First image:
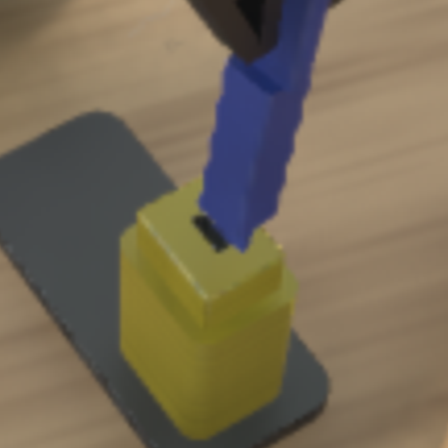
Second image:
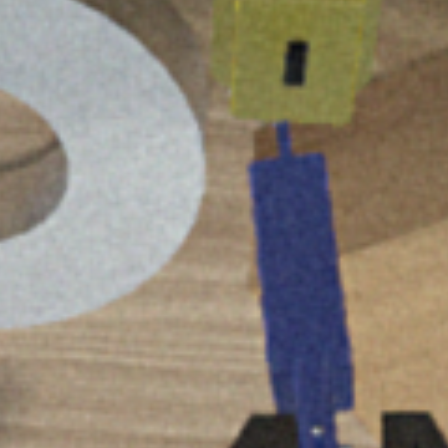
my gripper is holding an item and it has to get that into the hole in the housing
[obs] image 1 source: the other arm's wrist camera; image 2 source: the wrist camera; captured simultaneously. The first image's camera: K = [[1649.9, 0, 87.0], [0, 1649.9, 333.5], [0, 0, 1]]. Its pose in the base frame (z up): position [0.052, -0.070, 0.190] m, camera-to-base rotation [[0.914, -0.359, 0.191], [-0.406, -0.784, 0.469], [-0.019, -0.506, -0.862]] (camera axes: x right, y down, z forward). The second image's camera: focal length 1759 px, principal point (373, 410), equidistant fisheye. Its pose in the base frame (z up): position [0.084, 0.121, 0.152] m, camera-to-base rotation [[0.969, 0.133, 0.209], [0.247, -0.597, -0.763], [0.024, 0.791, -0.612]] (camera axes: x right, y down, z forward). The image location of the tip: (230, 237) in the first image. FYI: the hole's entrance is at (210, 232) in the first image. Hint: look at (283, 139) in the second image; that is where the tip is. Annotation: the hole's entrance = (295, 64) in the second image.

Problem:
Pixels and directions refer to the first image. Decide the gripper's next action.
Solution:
Swing the item's back end 4° left and 3° toward the camera, pivoting on its tip. Turn it 9° clockwise, as seen from its back end. Shift the item 2.3 mm left and 3.9 mm away from the camera. Then push it straight in.
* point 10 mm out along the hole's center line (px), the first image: (215, 180)
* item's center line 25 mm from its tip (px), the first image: (265, 84)
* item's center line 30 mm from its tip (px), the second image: (315, 411)
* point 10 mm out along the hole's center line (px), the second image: (294, 142)
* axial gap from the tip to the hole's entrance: 5.0 mm
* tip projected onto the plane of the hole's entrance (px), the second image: (284, 100)
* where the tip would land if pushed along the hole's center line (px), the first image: (228, 262)
